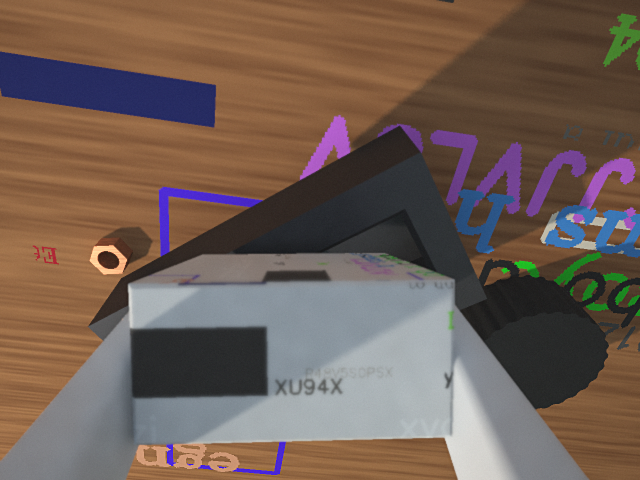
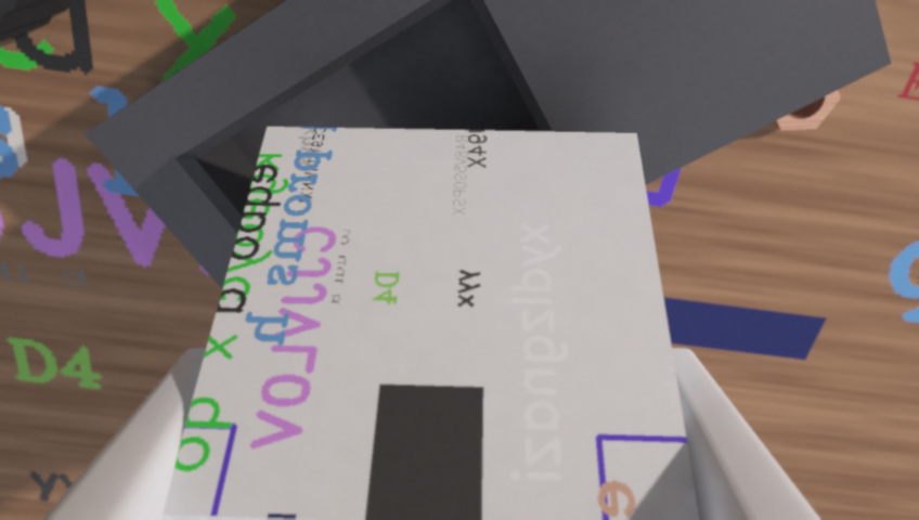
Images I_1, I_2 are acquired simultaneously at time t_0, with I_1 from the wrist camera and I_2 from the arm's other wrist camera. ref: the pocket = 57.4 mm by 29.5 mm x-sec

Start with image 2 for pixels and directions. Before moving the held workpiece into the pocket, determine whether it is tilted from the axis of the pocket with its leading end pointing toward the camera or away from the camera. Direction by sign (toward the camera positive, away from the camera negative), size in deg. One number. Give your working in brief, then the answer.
If it were straight, the held workpiece would be seen about 23° from end-on
It's seen about 49° from end-on
Its rear end leans 49 - 23 = 26° away from the camera, so its leading end points toward the camera
Final answer: +26
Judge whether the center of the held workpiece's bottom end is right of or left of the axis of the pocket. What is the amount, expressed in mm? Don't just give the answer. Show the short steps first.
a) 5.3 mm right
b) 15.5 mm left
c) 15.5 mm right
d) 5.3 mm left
Leading end at (452, 187), pocket at (368, 154)
Gap along the axis ≈ 8.6 mm
Pushed straight in, it lands at (452, 168)
Its miss has a component of 85.9 px right
Scale that way ≈ 5.55 px/mm
Offset = 85.9 / 5.55 = 15.5 mm
Final answer: c
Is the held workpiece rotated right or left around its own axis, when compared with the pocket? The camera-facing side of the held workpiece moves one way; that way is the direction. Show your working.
Across its leading end, its midline runs from (292, 184) to (613, 190)
Matched to the pocket, that would run from (327, 232) to (606, 131)
So it's rolled about 30° right
Final answer: Right
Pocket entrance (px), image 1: (340, 289)
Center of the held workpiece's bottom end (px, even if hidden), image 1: (294, 298)
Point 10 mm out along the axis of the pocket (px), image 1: (342, 308)
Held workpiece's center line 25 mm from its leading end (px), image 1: (294, 317)
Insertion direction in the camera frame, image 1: [0.00, -0.49, 0.87]
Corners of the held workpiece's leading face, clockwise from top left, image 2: (274, 126), (630, 133), (600, 237), (308, 231)
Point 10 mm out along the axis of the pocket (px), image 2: (360, 175)
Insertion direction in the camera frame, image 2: [0.00, -0.49, 0.87]
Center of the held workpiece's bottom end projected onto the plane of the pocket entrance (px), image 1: (294, 283)
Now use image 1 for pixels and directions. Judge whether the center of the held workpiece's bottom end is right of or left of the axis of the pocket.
Left
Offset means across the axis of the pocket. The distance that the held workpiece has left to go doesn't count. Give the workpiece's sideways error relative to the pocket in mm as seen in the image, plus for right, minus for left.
-15.1 mm
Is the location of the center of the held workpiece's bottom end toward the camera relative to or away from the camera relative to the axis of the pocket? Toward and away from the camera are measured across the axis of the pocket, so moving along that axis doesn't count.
Toward
